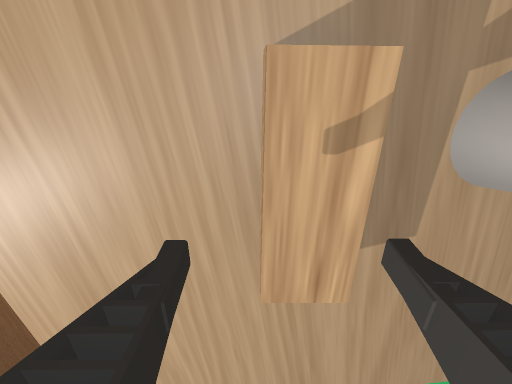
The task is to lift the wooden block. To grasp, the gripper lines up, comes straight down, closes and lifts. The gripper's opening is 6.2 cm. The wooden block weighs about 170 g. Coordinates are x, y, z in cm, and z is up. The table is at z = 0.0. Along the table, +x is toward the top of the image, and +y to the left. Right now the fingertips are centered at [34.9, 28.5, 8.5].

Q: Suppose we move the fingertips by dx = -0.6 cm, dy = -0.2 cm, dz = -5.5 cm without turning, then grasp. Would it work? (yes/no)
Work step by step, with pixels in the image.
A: Open fingertips: [217, 194] and [338, 193]
Their height above the table: 3.0 cm
Way in: a finger hits the wooden block at [346, 213].
Answer: no

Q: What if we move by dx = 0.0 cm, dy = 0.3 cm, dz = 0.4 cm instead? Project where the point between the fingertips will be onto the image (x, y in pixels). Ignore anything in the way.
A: [277, 259]

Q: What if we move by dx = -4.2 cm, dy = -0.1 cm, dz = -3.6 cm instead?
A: [275, 274]
